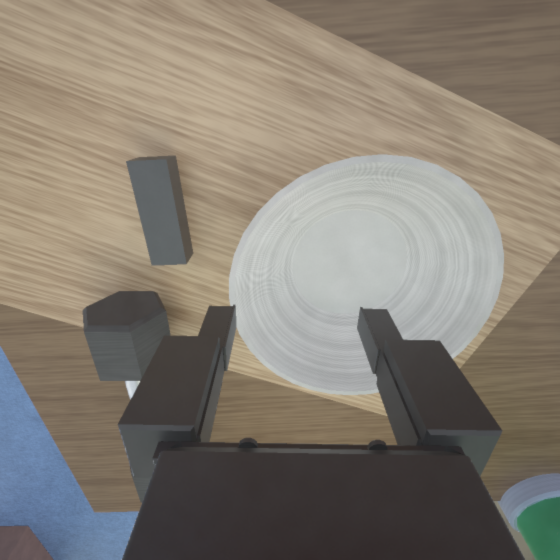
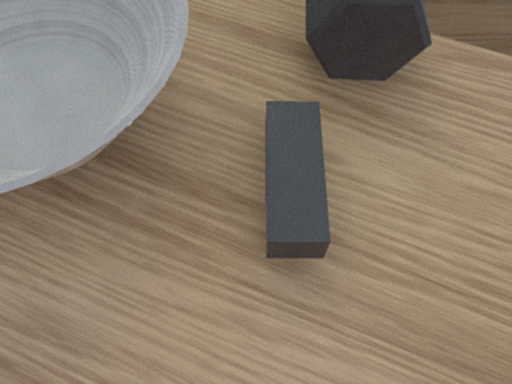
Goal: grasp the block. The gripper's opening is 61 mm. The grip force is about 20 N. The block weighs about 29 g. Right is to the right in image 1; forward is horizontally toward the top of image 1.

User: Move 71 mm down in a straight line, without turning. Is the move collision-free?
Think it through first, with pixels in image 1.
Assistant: Path of the gripper's tip: (297, 316) to (292, 259)
Height above the table: 86 mm to 15 mm
After 37 mm, a finger hits the bowl at (235, 289).
Answer: No
